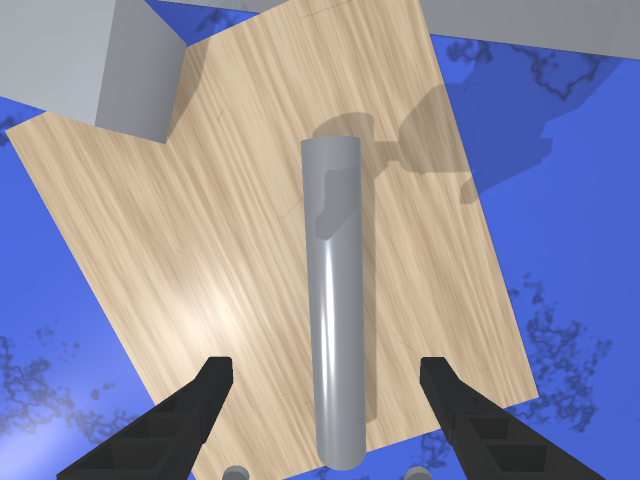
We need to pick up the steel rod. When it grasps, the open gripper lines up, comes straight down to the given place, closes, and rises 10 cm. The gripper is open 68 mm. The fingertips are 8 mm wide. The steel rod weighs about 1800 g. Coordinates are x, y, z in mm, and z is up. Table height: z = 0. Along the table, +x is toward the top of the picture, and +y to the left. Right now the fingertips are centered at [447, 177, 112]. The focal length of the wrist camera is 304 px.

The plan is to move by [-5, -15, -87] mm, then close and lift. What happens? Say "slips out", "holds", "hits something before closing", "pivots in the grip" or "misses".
slips out

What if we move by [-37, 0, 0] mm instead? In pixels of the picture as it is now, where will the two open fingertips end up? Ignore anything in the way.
[238, 456] and [413, 457]

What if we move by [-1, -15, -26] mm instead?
[283, 338] and [434, 338]

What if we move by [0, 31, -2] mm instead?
[153, 366] and [335, 366]

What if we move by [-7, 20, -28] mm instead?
[208, 347] and [355, 347]

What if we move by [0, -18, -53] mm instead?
[295, 311] and [422, 310]

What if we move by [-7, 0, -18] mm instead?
[246, 360] and [405, 360]

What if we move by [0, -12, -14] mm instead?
[272, 349] and [438, 349]

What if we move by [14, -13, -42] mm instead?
[282, 293] and [421, 292]
